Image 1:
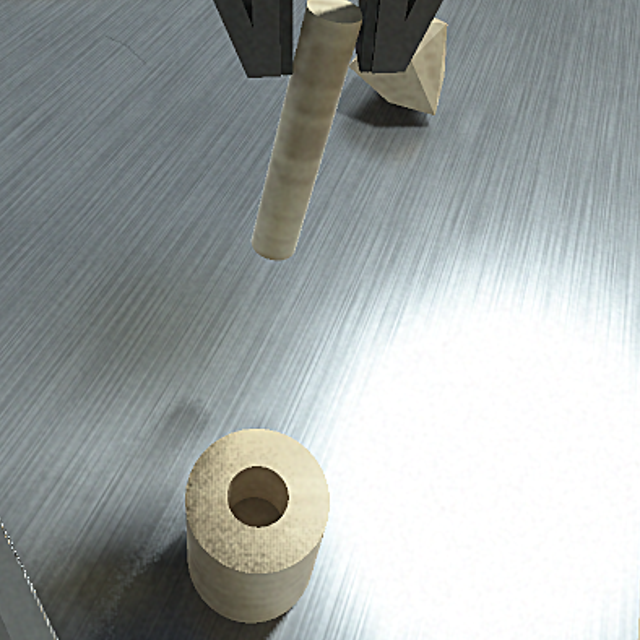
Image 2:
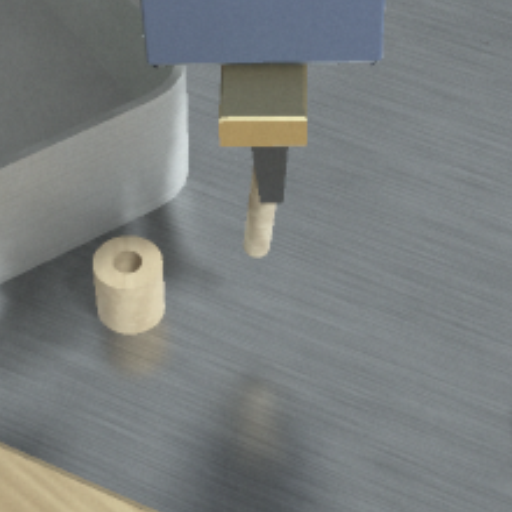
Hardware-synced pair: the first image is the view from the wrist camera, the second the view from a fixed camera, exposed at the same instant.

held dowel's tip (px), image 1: (273,244)
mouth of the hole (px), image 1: (257,495)
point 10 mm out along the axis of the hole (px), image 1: (263,454)
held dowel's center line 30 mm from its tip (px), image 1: (325,45)
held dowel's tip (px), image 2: (256,246)
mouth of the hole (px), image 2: (127,261)
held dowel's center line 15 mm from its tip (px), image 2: (261,207)
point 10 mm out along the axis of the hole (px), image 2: (125,233)
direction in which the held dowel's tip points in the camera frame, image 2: [-0.06, 0.51, 0.86]
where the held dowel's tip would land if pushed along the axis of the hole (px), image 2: (255,271)
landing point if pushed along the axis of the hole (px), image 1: (269,287)
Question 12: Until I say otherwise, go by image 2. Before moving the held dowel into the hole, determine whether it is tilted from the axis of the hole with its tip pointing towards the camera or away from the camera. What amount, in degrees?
away, 7 deg
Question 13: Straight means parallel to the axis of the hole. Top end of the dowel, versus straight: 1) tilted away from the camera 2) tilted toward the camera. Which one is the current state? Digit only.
2
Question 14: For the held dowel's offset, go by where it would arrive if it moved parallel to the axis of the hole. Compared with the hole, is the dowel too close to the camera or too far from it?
Too close
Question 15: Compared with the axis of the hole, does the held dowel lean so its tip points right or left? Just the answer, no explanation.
left
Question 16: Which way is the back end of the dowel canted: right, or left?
It's canted right.
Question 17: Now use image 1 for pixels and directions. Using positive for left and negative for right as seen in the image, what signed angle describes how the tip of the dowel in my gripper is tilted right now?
7°
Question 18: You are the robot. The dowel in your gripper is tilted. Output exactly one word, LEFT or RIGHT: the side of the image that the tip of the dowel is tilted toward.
LEFT
